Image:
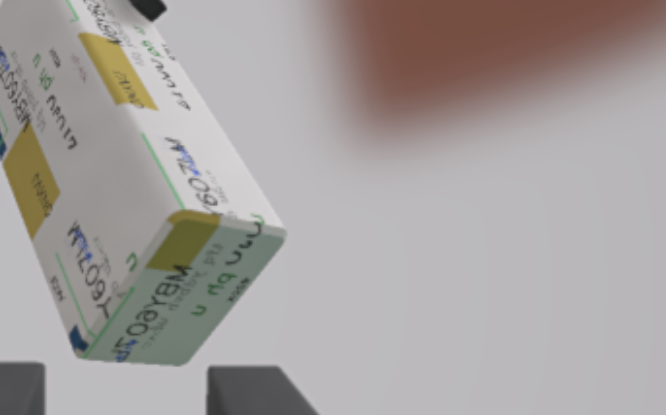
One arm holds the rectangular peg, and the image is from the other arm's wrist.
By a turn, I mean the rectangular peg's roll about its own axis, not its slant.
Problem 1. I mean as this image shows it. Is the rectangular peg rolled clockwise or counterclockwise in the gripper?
counterclockwise
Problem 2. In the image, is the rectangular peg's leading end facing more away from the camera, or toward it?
toward
